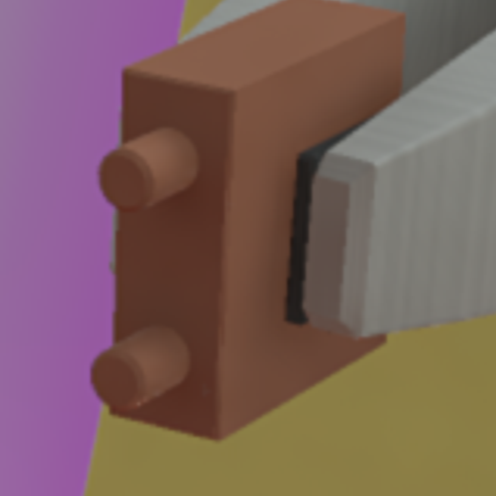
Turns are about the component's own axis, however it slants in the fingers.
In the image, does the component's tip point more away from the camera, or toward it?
toward
